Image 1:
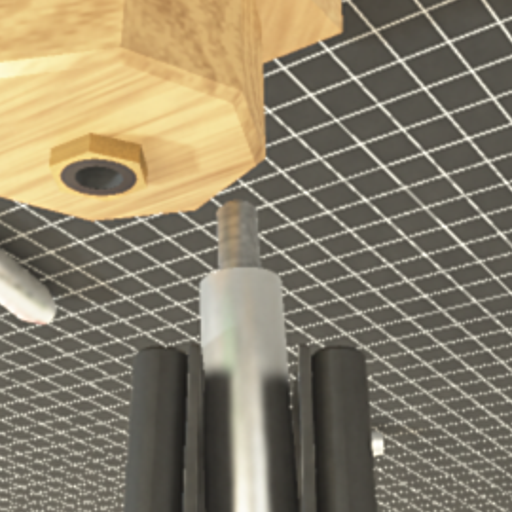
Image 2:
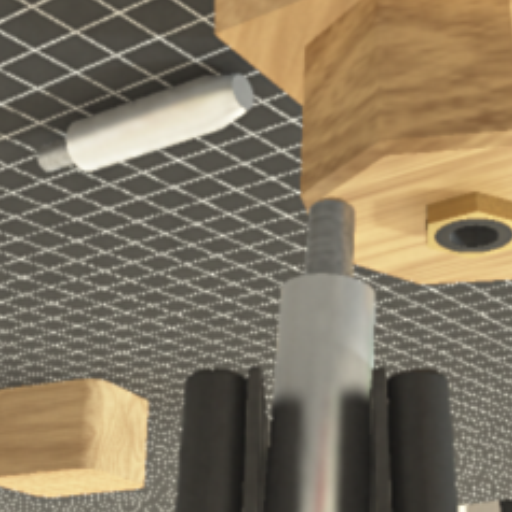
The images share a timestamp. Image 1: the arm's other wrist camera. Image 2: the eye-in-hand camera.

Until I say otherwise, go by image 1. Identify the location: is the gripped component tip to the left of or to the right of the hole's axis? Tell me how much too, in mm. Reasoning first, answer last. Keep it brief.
Leading end at (236, 206), hole at (98, 177)
Gap along the axis ≈ 0.2 mm
Pushed straight in, it lands at (236, 205)
Its miss has a component of 138.6 px right
Scale that way ≈ 7.54 px/mm
Offset = 138.6 / 7.54 = 18.4 mm
Answer: 18.4 mm right
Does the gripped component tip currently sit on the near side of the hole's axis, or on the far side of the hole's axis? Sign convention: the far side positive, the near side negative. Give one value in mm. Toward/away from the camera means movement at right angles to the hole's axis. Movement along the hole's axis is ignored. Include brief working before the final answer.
Image 1: leading end at (236, 206), hole at (98, 177)
Image 2: leading end at (332, 204), hole at (474, 236)
Let g be the gap along the axis, d the offset away from image 1's camera, and s the offset to the right in image 1
s ≈ 18.4 mm
In image 1 it looks 2.7 mm out along the axis: 0.88 g + 0.47 d - 0.04 s = 2.7
In image 2 it looks -4.4 mm out along the axis: 0.9 g - 0.42 d - 0.1 s = -4.4
Solving: g = 0.3 mm, d = 6.7 mm
Answer: 6.7
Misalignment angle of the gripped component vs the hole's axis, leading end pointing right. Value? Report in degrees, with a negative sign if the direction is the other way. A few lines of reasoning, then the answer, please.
Leading end at (236, 206)
30 mm back along its center line: (248, 439)
If it were straight, that would be at (238, 439)
The difference has a component of 10.0 px right
At about 8.52 px/mm, that's 10.0 / 8.52 = 1.2 mm
Its rear end leans asin(1.2 / 30) = 2° that way, so its leading end points left
Answer: -2
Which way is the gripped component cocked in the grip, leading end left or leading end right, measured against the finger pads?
Left
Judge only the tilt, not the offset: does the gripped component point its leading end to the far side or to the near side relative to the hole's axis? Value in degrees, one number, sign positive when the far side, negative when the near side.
0
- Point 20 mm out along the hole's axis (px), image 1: (84, 330)
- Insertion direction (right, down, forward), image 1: [-0.02, -0.79, 0.61]
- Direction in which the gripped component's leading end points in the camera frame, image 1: [-0.06, -0.79, 0.61]
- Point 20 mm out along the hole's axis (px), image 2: (486, 398)
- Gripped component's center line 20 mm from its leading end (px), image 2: (323, 372)
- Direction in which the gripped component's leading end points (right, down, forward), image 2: [0.06, -0.79, 0.61]
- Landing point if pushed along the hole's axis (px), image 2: (332, 203)
